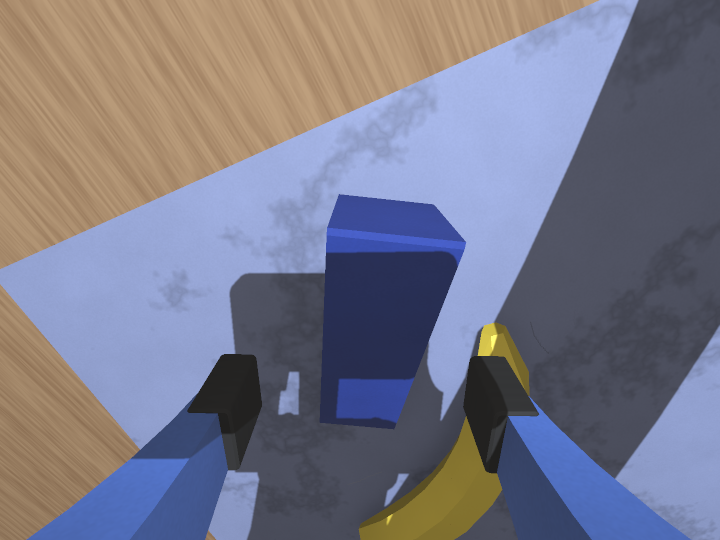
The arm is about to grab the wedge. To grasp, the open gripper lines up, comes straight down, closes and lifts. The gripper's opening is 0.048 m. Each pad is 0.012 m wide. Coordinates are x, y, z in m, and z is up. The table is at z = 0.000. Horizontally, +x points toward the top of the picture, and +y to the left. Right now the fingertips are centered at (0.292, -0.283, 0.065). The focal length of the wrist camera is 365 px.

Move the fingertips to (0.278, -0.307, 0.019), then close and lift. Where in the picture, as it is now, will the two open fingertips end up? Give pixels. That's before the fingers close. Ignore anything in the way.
(361, 329) and (493, 330)

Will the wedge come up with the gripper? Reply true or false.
false

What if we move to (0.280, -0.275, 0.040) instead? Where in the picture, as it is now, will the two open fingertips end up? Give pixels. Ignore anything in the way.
(257, 358) and (412, 359)

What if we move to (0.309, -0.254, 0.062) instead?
(121, 307) and (336, 309)

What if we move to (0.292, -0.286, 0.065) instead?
(271, 381) and (477, 382)

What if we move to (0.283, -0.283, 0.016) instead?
(297, 312) and (428, 313)

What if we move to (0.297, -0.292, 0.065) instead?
(295, 361) and (506, 363)

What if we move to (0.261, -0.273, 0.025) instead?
(269, 377) and (400, 378)

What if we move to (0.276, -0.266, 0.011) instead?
(255, 321) and (380, 322)
